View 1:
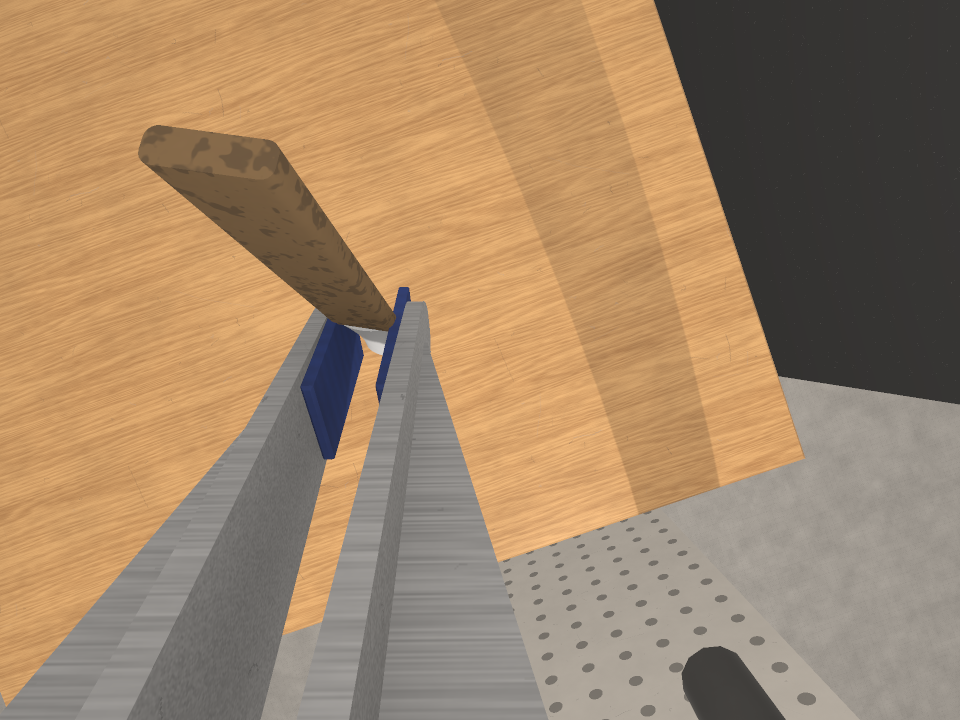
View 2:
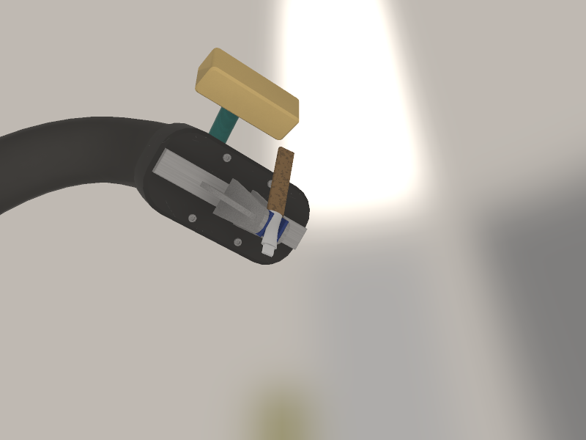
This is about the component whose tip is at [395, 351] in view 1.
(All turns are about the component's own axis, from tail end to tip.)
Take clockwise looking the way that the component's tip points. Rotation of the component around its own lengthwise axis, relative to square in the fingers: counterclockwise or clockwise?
clockwise
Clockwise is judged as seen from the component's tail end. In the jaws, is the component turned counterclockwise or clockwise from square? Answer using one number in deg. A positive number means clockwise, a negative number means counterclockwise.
10
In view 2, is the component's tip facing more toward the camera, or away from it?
toward
